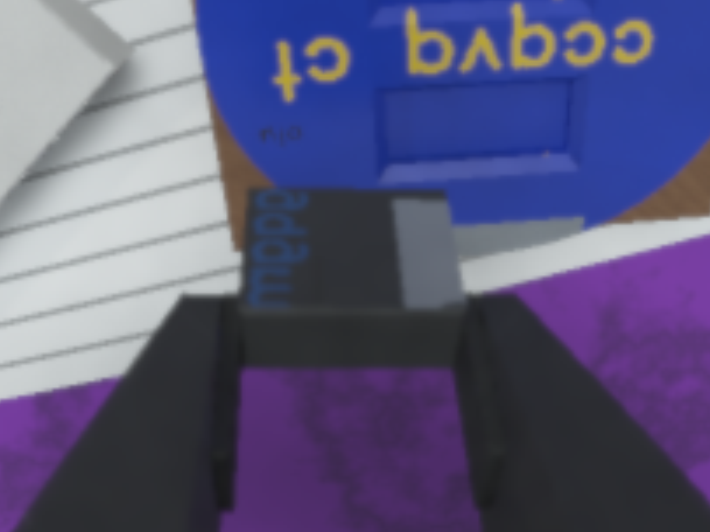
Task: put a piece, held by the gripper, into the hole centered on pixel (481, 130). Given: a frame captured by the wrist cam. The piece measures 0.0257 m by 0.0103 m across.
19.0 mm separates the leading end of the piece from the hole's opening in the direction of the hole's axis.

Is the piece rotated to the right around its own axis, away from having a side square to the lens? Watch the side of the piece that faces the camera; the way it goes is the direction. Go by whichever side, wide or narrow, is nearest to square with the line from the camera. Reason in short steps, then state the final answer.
Across its leading end, its midline runs from (253, 215) to (436, 217)
Square to the camera, that would run from (254, 220) to (436, 211)
So it's rolled about 4° to the right
=> yes

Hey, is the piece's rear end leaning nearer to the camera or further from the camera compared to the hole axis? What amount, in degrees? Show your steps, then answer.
Leading end at (345, 216)
20 mm back along its center line: (350, 322)
If it were straight, that would be at (352, 320)
The difference has a component of 1.5 px further from the camera
At about 6.19 px/mm, that's 1.5 / 6.19 = 0.2 mm
Its rear end leans asin(0.2 / 20) = 1° that way, so its leading end points nearer to the camera
=> 1° further

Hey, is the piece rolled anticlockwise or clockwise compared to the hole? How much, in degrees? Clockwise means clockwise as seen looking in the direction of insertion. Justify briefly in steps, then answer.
Across its leading end, its midline runs from (253, 215) to (436, 217)
Matched to the hole, that would run from (254, 222) to (436, 210)
So it's rolled about 5° clockwise
=> 5° clockwise
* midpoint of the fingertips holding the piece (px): (348, 322)
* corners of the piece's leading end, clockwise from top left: (252, 188), (439, 190), (433, 242), (254, 241)
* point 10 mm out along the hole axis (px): (493, 168)
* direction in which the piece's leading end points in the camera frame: [0.01, -0.63, 0.78]
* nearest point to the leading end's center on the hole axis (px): (504, 206)
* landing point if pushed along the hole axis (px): (340, 139)
